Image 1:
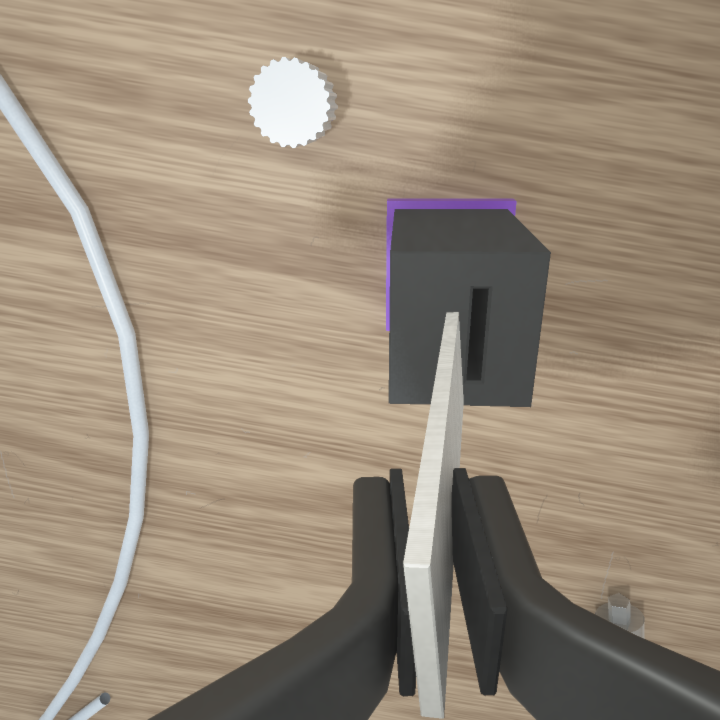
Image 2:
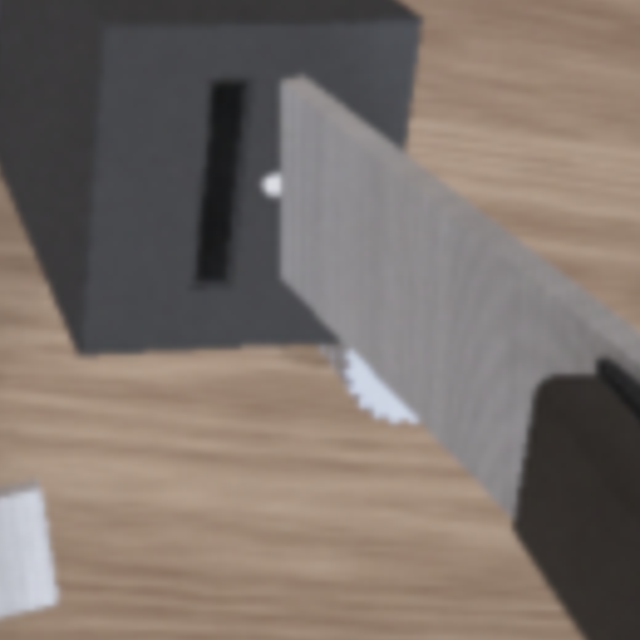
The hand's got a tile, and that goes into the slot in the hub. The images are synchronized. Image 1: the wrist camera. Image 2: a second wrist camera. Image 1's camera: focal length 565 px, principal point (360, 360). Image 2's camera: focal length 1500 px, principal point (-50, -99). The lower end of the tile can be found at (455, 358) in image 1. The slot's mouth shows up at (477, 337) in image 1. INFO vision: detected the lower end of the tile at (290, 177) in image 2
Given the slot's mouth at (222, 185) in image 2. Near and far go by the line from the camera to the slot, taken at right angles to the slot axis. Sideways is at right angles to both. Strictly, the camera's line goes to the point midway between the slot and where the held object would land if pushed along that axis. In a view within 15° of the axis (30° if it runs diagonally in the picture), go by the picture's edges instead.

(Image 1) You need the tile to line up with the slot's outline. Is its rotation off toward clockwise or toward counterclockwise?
It's off toward counterclockwise.
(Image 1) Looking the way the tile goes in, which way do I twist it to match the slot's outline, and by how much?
Clockwise, 6°
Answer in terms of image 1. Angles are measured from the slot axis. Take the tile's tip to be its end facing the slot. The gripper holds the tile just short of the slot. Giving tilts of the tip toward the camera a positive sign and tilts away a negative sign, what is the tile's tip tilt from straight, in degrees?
-2°
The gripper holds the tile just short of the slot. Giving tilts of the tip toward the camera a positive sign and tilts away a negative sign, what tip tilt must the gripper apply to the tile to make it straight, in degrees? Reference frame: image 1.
+2°
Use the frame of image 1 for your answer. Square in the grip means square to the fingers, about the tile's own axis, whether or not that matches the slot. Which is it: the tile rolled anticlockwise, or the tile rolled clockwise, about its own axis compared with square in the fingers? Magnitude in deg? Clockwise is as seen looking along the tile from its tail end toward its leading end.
6° anticlockwise
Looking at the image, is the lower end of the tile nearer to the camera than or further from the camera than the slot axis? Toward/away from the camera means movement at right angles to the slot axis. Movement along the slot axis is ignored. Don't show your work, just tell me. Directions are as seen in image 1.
Further
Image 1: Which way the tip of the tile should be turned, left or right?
It should be turned to the left.
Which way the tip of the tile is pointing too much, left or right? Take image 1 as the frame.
It points too much to the right.
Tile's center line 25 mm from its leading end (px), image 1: (448, 421)
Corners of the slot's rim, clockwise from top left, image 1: (473, 289), (489, 289), (481, 381), (466, 381)
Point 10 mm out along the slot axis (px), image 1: (483, 357)
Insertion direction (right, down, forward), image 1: [0.07, -0.41, 0.91]
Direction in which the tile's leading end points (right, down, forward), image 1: [0.19, -0.40, 0.90]
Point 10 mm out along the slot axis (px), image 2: (260, 237)
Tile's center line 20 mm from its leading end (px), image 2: (417, 291)
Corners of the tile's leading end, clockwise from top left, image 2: (279, 80), (302, 75), (302, 270), (279, 275)
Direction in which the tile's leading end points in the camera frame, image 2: [-0.27, -0.26, 0.93]
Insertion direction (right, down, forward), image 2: [-0.15, -0.26, 0.95]
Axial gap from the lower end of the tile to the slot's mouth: 4 mm
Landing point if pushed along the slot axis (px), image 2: (272, 155)
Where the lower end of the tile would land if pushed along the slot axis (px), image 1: (453, 349)
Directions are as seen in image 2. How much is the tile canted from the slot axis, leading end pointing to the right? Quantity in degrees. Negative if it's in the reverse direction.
-5
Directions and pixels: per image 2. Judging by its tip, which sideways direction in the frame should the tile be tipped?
Right
